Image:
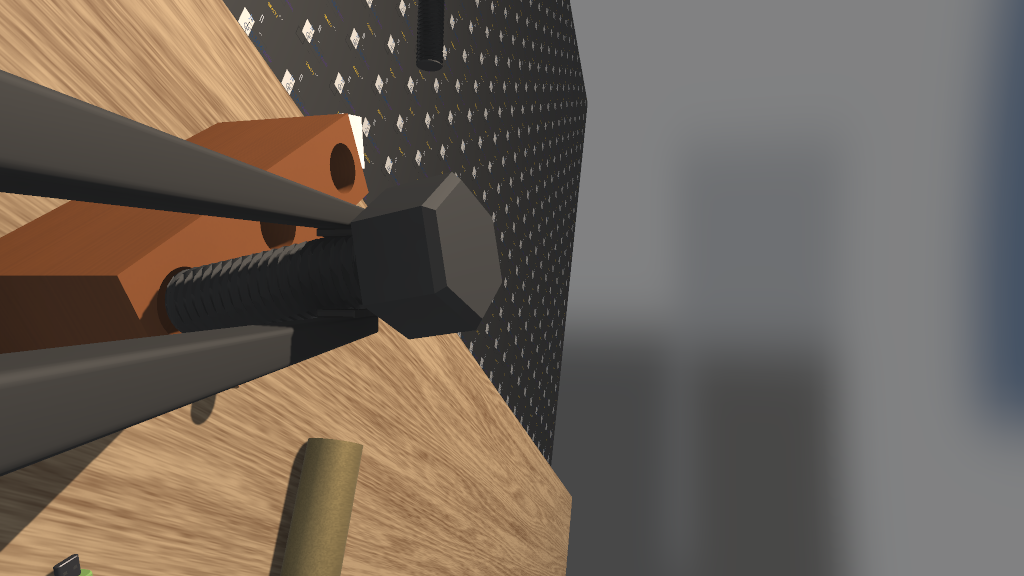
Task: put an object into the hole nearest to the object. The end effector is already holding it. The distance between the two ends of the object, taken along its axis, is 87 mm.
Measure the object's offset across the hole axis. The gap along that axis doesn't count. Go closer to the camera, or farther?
Farther.

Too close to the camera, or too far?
Too close.

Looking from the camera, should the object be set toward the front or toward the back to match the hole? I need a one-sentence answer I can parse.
It should be set toward the back.

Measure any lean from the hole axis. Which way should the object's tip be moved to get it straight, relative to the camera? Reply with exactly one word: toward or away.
toward

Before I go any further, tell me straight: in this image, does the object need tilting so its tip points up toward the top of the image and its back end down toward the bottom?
Yes

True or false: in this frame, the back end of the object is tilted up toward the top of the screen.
True
